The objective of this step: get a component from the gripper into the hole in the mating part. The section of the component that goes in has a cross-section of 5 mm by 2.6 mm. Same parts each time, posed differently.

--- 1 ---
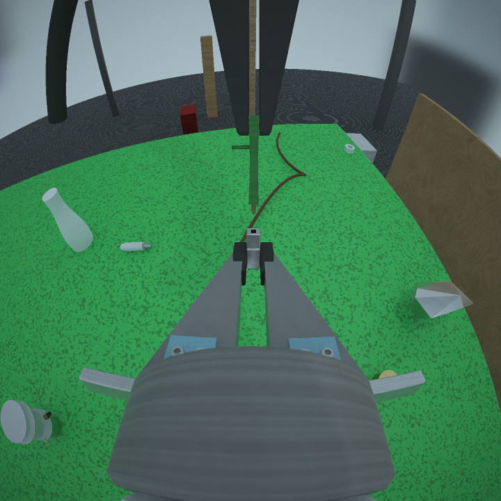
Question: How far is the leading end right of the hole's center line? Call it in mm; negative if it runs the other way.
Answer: 0.0
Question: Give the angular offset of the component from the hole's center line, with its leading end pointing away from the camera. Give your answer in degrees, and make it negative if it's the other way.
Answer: 0
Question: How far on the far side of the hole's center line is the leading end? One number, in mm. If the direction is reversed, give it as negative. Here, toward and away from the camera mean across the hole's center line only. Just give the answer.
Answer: 0.0
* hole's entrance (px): (253, 231)
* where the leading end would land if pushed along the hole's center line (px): (253, 231)

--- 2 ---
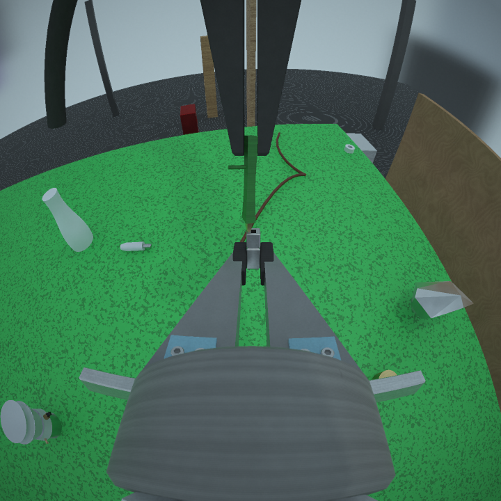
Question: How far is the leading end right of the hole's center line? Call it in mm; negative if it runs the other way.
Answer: -3.0
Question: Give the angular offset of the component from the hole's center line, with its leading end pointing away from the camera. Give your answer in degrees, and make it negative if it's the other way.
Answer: 2
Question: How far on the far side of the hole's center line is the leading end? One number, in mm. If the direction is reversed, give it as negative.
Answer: -0.6
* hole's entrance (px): (253, 231)
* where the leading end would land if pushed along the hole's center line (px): (248, 231)

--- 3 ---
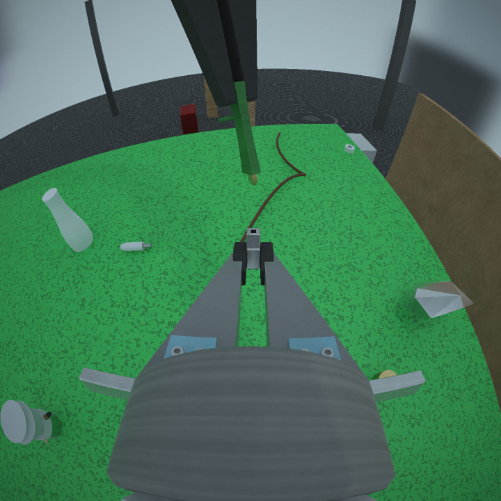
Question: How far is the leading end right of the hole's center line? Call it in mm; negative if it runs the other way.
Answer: 0.0
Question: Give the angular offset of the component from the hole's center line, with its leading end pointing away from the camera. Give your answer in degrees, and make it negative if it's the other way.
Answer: 6
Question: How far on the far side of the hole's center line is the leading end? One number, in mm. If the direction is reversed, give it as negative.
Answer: -3.7
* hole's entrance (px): (253, 231)
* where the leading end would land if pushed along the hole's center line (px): (253, 233)

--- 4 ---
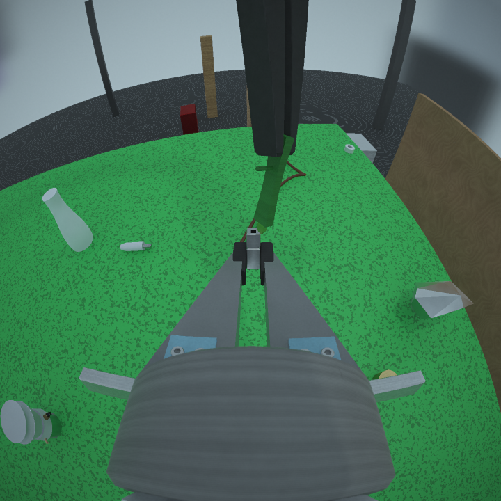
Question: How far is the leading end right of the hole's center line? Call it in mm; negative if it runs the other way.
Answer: 4.0
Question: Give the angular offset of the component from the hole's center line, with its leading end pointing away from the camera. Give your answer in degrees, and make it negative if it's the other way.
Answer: 8
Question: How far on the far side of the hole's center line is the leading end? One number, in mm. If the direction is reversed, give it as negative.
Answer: -7.9
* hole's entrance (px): (253, 231)
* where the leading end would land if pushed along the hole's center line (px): (260, 236)

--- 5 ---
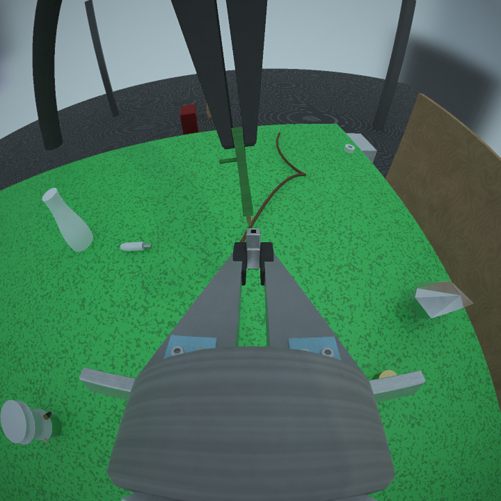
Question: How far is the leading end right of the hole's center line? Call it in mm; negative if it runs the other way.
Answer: -2.2
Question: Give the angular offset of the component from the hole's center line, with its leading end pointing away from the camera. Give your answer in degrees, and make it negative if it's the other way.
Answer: 0
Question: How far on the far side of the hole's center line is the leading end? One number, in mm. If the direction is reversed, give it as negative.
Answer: -2.3
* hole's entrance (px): (253, 231)
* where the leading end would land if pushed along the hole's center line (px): (249, 232)

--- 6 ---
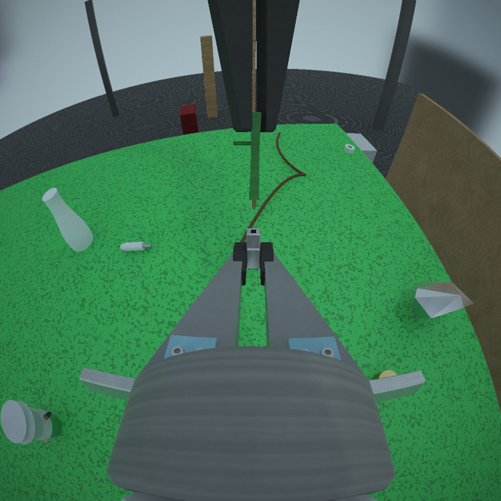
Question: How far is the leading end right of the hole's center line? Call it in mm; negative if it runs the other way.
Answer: 0.1
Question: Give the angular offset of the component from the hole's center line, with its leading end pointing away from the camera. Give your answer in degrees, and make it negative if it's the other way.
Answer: 0
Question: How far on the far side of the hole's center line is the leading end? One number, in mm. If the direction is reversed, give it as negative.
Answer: 2.1
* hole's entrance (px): (253, 231)
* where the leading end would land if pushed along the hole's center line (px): (253, 229)

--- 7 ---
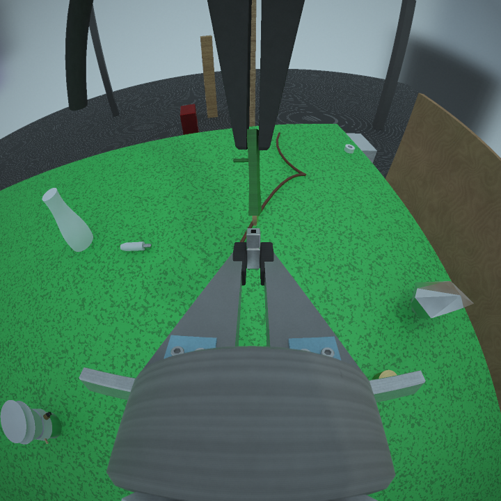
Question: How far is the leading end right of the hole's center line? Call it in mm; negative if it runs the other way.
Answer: 1.1
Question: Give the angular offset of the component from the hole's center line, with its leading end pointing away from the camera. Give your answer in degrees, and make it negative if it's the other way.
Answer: -6
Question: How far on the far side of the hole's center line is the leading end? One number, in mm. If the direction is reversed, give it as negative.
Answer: 0.0
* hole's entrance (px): (253, 231)
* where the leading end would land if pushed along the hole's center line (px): (255, 231)

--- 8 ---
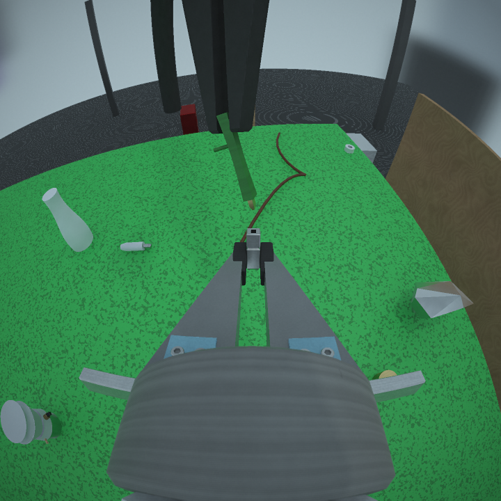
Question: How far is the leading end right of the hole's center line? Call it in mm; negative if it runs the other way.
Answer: 0.1
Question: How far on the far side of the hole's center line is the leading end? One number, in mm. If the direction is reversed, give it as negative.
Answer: -2.3
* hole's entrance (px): (253, 231)
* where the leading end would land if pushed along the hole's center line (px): (253, 232)
